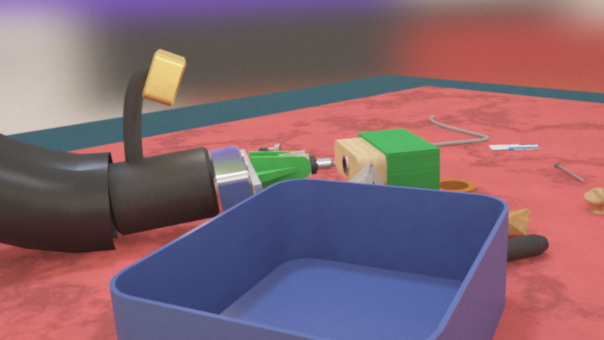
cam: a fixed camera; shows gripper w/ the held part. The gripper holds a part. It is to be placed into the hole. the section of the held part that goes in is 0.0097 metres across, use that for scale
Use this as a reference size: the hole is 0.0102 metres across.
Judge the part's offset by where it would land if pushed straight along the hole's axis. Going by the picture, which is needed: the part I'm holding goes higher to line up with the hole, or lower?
lower

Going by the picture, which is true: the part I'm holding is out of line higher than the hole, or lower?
higher

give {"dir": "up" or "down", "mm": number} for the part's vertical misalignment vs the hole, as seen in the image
{"dir": "up", "mm": 2.4}
